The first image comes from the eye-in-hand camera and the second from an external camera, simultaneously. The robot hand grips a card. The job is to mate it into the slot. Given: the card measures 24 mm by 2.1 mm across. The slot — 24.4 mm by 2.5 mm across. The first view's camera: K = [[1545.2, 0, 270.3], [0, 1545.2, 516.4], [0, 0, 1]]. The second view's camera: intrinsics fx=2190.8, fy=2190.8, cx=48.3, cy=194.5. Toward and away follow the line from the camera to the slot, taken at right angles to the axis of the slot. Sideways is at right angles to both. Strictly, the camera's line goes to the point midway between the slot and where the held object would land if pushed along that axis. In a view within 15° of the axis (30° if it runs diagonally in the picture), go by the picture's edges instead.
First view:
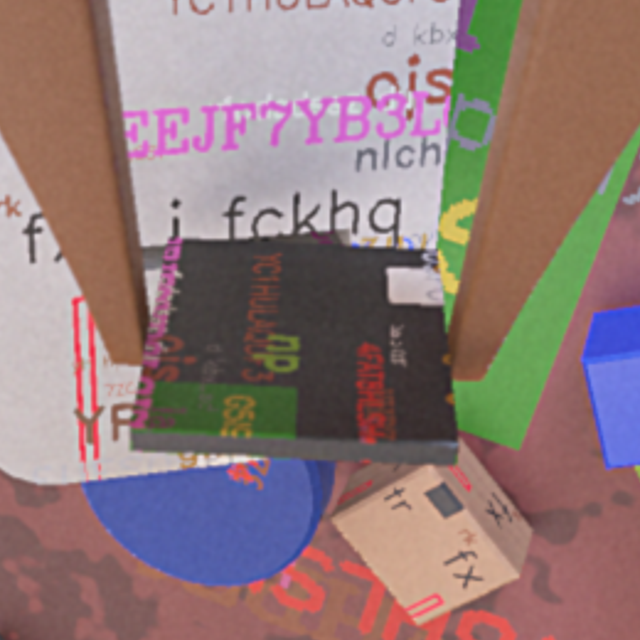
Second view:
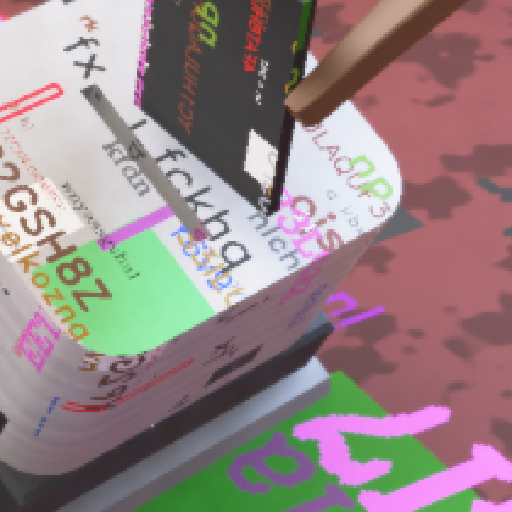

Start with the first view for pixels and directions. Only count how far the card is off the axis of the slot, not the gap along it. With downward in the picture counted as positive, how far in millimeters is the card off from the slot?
-2.3 mm

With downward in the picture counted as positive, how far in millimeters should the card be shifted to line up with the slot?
+2.3 mm

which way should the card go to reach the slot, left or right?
left

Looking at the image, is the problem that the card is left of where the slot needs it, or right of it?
It's right of it.

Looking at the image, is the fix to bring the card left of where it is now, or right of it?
The fix is to bring it left.

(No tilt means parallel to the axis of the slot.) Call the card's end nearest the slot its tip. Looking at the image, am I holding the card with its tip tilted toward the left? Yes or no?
No

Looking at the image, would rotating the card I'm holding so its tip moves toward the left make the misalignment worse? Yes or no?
No

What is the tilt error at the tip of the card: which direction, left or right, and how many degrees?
Right, 17.4°
